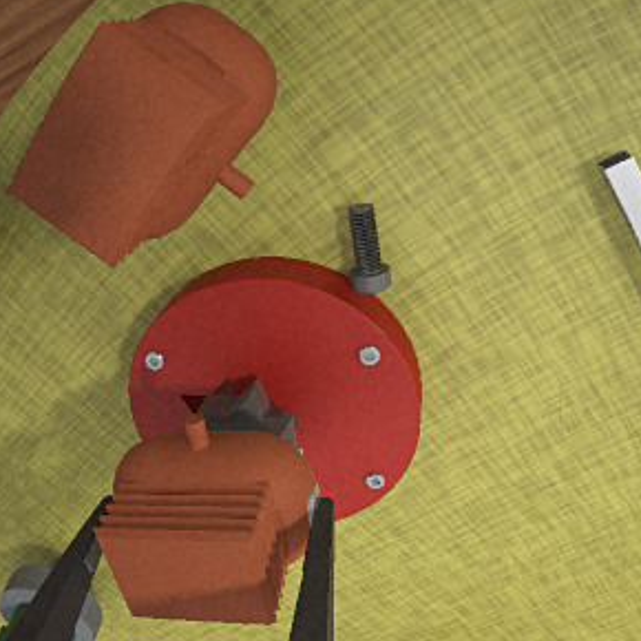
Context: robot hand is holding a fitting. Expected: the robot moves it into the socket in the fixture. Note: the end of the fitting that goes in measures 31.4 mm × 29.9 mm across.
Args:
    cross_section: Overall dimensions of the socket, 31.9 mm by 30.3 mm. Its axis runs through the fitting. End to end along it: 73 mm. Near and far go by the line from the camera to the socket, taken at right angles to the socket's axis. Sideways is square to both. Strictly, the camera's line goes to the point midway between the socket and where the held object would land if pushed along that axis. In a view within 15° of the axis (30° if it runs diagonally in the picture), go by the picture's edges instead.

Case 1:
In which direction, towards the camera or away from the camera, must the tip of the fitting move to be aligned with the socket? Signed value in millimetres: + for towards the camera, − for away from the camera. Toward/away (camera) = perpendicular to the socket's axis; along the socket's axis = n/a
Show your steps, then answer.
Leading end at (251, 417), socket at (221, 417)
Gap along the axis ≈ 3.4 mm
Pushed straight in, it lands at (253, 411)
Its miss has a component of 18.3 px towards the camera
Scale that way ≈ 2.36 px/mm
Offset = 18.3 / 2.36 = 7.8 mm
=> -7.8

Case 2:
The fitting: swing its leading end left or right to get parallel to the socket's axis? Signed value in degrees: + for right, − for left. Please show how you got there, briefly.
Leading end at (251, 417)
50 mm back along its center line: (208, 519)
If it were straight, that would be at (210, 525)
The difference has a component of 4.0 px left
At about 3.68 px/mm, that's 4.0 / 3.68 = 1.1 mm
Its rear end leans asin(1.1 / 50) = 1° that way, so its leading end points right
=> -1

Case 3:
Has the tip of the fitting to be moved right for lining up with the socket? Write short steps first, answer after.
Leading end at (251, 417), socket at (221, 417)
Gap along the axis ≈ 3.4 mm
Pushed straight in, it lands at (253, 411)
Its miss has a component of 27.0 px right
Scale that way ≈ 2.94 px/mm
Offset = 27.0 / 2.94 = 9.2 mm
=> No

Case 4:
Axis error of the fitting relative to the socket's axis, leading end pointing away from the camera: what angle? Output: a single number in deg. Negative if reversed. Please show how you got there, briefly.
If it were straight, the fitting would be seen about 38° from end-on
It's seen about 36° from end-on
Its rear end leans 38 - 36 = 2° towards the camera, so its leading end points away from the camera
=> 2

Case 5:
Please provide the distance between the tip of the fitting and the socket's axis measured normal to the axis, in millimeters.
12.0 mm
